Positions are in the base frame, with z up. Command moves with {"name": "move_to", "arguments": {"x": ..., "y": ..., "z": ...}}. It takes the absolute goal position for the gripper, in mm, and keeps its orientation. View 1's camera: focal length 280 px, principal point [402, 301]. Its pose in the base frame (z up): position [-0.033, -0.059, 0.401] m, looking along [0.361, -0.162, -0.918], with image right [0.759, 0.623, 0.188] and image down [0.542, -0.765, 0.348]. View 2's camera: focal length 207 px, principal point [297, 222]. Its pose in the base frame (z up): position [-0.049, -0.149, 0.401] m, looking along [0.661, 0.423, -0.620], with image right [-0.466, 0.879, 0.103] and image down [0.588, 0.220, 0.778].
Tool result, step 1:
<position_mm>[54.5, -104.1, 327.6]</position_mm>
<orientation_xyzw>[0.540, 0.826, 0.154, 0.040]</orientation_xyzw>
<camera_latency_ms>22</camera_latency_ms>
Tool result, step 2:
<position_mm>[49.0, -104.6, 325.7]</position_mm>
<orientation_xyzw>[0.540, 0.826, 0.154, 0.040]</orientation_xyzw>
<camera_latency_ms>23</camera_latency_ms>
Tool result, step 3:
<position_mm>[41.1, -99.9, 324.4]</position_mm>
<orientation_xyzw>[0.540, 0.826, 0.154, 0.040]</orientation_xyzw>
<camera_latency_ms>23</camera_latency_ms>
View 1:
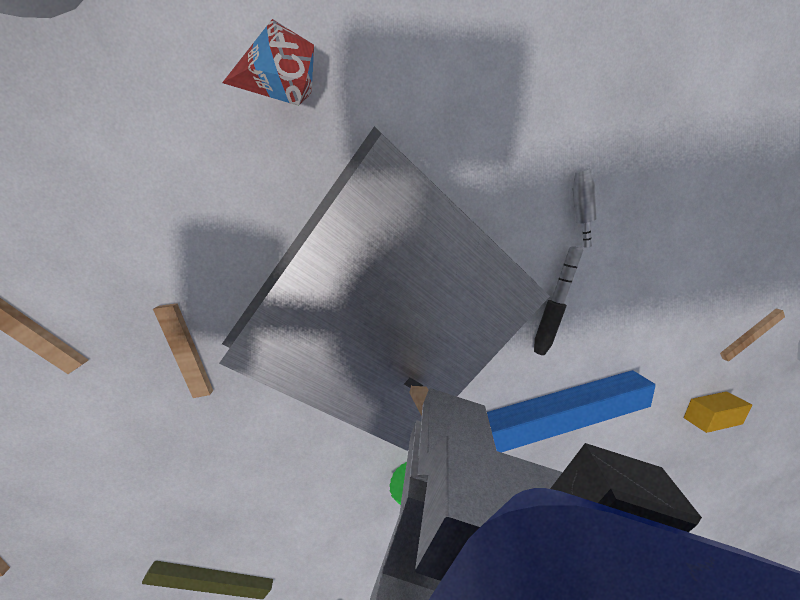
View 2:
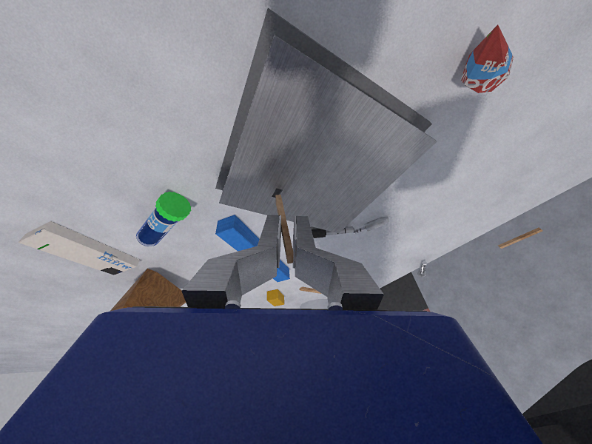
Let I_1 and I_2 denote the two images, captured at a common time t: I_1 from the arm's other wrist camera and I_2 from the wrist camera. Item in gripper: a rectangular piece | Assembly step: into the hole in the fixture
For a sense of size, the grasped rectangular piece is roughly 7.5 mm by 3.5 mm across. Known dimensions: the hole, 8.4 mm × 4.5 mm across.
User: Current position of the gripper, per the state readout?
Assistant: [41.1, -99.9, 324.4]
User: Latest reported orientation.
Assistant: [0.540, 0.826, 0.154, 0.040]
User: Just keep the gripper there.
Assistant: {"name": "move_to", "arguments": {"x": 41.1, "y": -99.9, "z": 324.4}}
